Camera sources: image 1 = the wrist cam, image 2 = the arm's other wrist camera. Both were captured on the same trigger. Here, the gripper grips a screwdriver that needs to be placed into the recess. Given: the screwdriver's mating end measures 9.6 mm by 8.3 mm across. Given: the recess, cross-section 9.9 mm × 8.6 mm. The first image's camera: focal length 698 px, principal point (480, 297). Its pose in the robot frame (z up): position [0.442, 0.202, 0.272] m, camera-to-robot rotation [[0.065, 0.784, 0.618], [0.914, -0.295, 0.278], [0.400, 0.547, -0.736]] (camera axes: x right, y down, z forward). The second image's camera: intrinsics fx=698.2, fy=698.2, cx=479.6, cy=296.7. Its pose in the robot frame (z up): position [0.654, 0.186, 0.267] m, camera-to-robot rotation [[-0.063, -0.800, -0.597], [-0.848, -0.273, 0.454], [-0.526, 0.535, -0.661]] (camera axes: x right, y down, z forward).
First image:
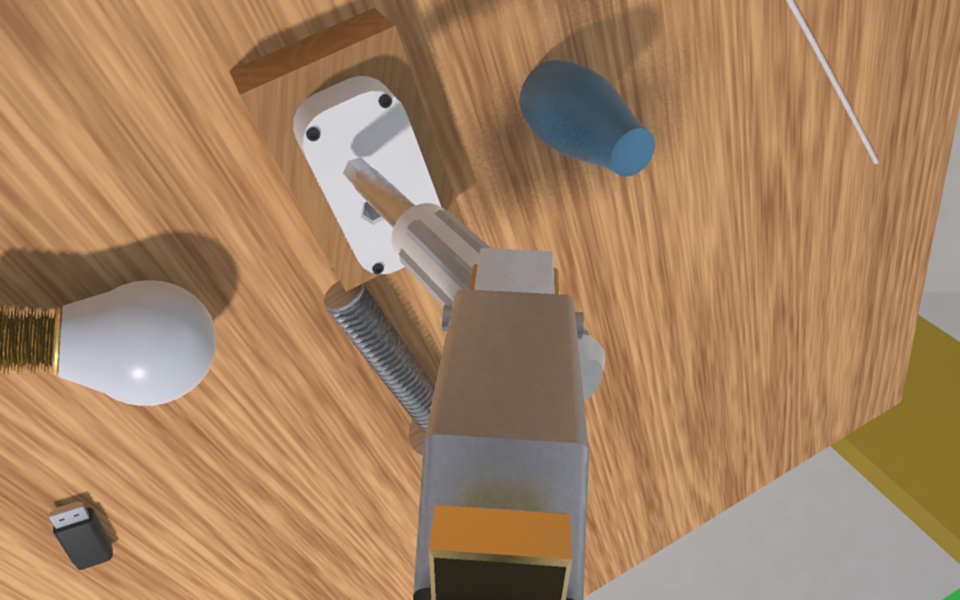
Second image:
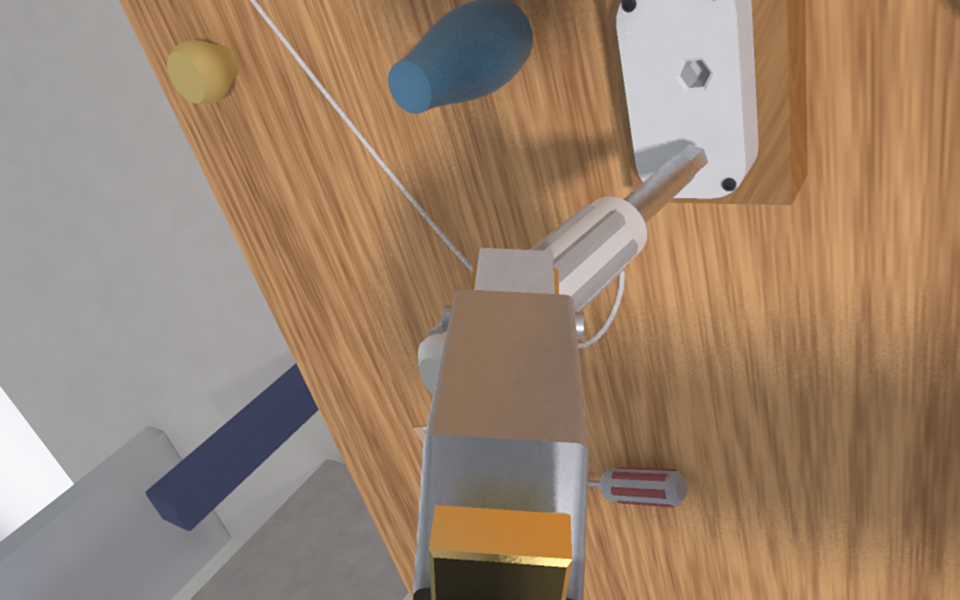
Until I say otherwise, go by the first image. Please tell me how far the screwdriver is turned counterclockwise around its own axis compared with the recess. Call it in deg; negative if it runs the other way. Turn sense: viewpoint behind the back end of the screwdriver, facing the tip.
-17

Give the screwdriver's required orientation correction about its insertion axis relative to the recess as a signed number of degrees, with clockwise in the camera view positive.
-17°

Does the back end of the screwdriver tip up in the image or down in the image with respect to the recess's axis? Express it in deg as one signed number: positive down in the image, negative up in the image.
-1

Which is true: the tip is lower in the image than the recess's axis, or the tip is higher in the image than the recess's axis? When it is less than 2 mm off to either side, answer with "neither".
Higher

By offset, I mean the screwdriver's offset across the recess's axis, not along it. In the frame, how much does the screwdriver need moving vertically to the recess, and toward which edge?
22 mm, toward the bottom edge

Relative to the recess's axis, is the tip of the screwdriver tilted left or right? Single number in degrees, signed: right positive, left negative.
-7

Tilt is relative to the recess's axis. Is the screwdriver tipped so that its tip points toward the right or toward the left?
Its tip points toward the left.
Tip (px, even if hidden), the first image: (355, 169)
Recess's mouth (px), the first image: (375, 210)
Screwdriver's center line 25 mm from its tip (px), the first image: (385, 199)
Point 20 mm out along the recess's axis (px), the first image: (392, 236)
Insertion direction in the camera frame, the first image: [-0.40, -0.55, 0.74]
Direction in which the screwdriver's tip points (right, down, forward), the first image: [-0.51, -0.50, 0.71]
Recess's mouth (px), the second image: (693, 75)
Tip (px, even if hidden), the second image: (695, 157)
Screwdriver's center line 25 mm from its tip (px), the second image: (658, 189)
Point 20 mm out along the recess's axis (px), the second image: (672, 97)
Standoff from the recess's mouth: 9 mm
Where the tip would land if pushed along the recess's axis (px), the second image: (704, 145)
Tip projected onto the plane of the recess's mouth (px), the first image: (348, 158)

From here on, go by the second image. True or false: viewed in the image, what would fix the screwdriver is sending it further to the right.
False

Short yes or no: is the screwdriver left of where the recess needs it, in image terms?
No
